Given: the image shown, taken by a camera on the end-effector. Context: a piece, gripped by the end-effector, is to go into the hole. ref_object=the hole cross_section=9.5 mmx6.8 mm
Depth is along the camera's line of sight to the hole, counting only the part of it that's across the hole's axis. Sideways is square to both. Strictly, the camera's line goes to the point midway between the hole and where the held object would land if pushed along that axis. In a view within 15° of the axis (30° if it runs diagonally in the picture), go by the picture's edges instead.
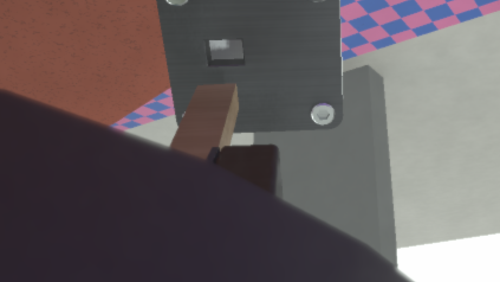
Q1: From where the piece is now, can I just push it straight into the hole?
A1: Not yet. Tilt the piece's tail end 3° to the left and 2° away from the viewer, pivoting on its leading end. Move the piece 3.8 mm to the left and 4.7 mm toward the viewer. Then guide it straight in.
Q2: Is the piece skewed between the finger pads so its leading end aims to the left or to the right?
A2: Left
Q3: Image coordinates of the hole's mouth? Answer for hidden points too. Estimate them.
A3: (224, 52)
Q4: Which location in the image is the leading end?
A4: (218, 96)
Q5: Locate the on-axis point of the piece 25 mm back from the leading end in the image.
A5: (202, 144)
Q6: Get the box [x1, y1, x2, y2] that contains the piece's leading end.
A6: [197, 83, 239, 109]
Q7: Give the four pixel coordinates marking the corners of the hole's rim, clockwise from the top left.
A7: (204, 40), (241, 39), (244, 64), (207, 65)
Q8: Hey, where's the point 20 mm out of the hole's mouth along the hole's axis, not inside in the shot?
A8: (208, 79)
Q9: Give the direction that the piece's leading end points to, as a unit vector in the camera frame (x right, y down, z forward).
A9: [-0.15, -0.38, 0.91]
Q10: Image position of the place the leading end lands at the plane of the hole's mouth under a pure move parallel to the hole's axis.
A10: (229, 74)
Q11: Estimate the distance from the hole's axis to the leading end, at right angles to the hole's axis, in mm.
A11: 6.0 mm
